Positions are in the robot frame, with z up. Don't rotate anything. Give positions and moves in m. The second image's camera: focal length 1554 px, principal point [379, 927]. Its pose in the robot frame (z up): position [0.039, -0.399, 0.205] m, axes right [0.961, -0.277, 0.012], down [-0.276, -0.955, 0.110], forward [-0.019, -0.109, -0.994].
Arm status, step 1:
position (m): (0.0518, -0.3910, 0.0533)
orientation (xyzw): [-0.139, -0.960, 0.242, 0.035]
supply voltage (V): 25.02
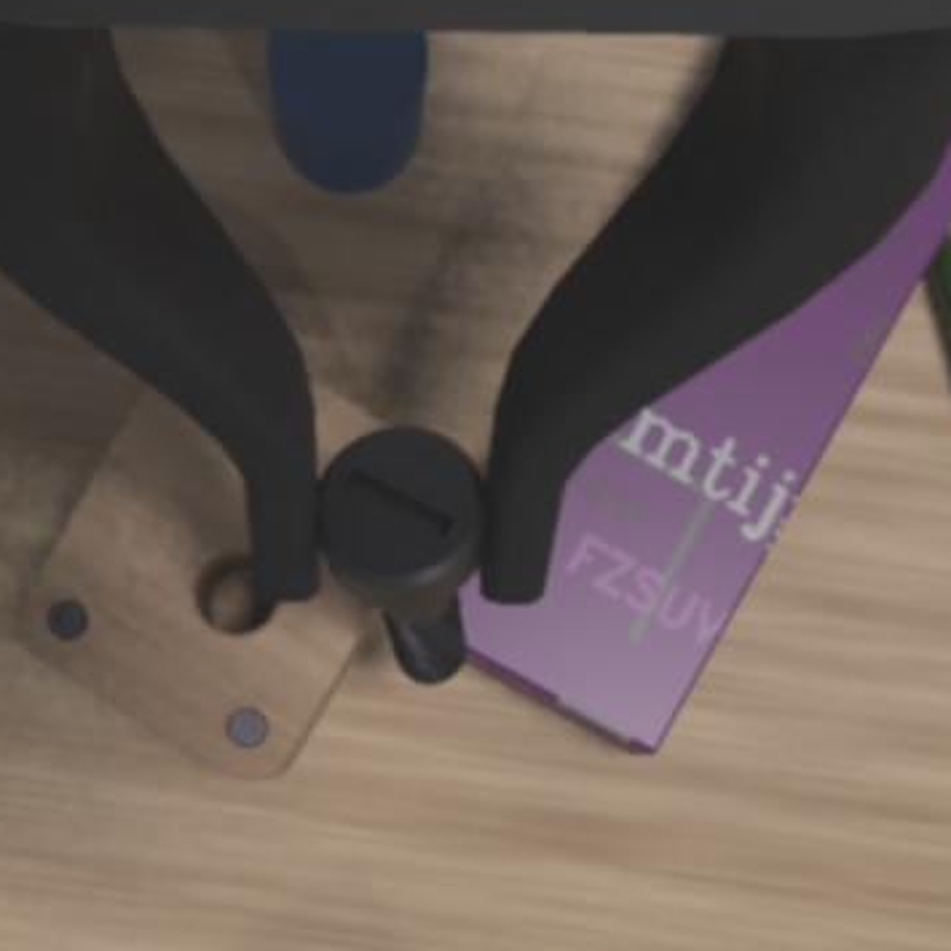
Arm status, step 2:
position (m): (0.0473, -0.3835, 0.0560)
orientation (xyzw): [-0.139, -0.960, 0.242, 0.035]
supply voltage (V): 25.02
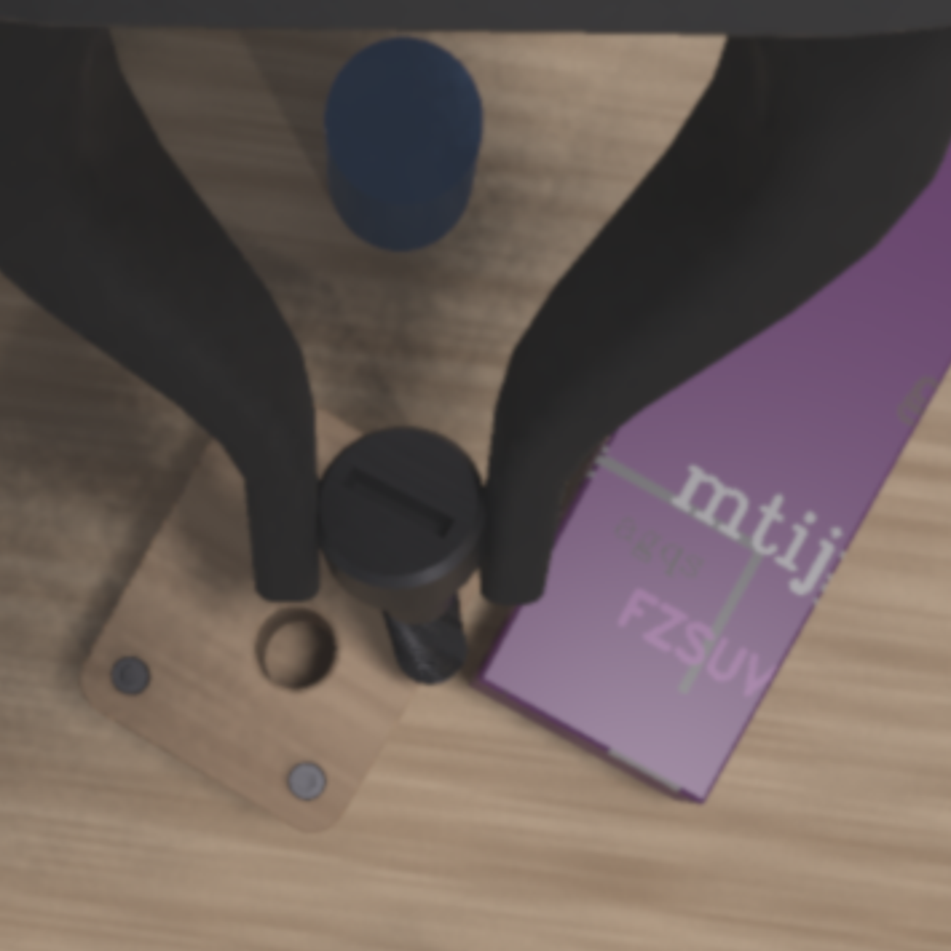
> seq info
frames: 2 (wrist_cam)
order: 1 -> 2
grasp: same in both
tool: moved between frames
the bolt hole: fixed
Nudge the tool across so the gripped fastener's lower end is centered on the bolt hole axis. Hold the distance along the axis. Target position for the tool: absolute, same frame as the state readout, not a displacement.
(0.0331, -0.3783, 0.0560)
